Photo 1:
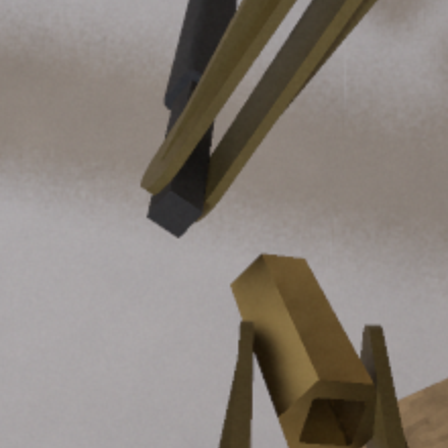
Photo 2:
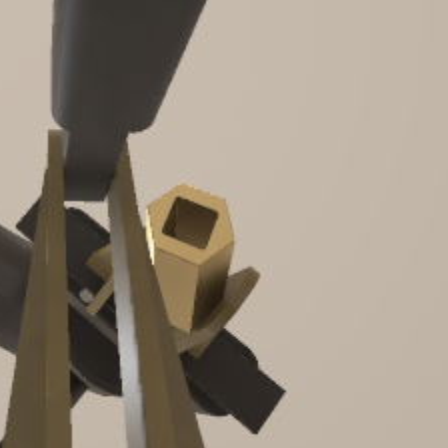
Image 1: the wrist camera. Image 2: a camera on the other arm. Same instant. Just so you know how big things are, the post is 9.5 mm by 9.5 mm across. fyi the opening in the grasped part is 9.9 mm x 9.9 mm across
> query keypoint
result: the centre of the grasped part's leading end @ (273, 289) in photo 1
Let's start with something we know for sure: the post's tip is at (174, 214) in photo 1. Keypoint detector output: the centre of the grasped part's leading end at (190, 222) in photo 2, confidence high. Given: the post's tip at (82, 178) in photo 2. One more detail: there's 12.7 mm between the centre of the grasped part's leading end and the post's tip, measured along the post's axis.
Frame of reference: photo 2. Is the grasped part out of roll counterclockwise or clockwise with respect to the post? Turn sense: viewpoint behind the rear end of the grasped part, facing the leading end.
counterclockwise
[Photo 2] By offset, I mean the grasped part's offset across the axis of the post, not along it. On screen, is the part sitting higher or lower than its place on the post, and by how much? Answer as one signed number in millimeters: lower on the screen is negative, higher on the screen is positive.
-7.0 mm
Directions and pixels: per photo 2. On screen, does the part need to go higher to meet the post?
Yes
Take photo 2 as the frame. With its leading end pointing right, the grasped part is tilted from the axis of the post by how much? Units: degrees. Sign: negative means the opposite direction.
-5
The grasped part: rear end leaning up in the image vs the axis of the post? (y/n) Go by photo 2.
no
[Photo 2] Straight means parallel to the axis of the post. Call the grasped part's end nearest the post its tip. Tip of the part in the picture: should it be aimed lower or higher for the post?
lower
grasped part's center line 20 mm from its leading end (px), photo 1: (296, 342)
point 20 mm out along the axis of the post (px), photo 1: (164, 269)
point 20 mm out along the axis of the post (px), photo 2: (77, 199)
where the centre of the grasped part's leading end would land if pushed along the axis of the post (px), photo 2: (200, 210)
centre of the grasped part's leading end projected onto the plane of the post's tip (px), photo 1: (273, 254)
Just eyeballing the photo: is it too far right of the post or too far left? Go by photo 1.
It's too far right.
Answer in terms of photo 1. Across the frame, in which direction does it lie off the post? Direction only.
right
